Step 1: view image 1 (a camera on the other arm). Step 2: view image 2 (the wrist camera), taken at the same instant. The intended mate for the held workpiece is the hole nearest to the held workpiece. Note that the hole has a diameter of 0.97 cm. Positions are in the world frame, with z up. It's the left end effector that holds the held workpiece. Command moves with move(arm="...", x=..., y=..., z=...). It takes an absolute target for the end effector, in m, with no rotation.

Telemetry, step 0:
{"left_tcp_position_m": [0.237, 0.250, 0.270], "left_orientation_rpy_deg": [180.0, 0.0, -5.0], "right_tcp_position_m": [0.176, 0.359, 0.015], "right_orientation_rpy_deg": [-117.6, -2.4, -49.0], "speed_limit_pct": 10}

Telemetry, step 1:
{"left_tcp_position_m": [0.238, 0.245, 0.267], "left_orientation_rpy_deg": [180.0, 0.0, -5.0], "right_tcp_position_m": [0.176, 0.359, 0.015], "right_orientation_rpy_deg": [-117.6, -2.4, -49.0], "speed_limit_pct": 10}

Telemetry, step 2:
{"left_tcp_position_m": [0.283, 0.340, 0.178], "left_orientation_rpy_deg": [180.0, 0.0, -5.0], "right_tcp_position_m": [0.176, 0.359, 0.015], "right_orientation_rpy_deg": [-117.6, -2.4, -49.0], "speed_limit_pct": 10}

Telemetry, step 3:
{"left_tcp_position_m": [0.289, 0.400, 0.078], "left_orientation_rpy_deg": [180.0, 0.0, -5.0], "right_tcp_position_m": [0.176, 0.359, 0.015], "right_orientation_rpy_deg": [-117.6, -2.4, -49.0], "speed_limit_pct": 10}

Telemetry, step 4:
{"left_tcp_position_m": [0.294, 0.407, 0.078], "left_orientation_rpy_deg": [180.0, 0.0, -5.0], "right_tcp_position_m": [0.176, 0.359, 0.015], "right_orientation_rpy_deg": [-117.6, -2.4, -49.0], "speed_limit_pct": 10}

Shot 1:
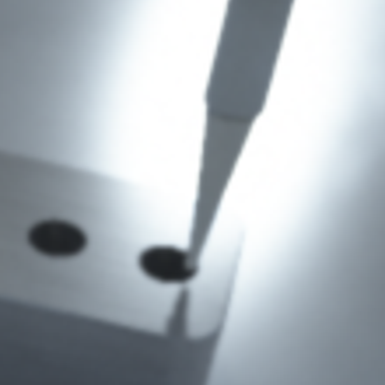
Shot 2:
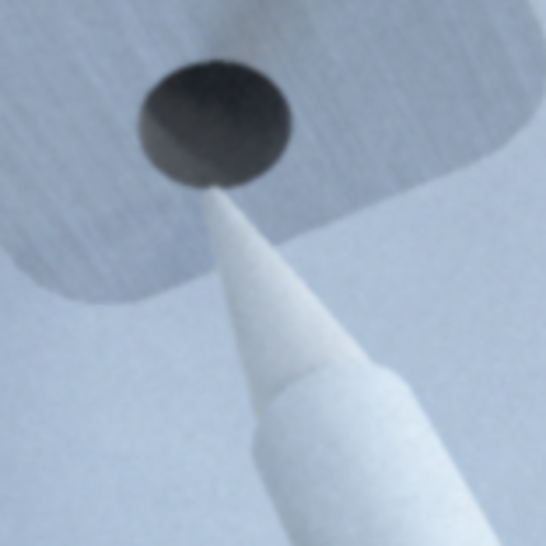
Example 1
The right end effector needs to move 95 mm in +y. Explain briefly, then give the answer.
Now at [0.176, 0.359, 0.015]
Move by [0.000, 0.095, 0.000]
x: 0.176 + 0.000 = 0.176
y: 0.359 + 0.095 = 0.454
z: 0.015 + 0.000 = 0.015
Answer: move(arm="right", x=0.176, y=0.454, z=0.015)

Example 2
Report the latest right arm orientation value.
[-117.6, -2.4, -49.0]

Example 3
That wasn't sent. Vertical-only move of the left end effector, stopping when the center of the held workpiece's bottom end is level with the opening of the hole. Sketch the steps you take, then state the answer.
Now at [0.294, 0.407, 0.078]
Move by [0.000, 0.000, -0.002]
x: 0.294 + 0.000 = 0.294
y: 0.407 + 0.000 = 0.407
z: 0.078 - 0.002 = 0.076
Answer: move(arm="left", x=0.294, y=0.407, z=0.076)
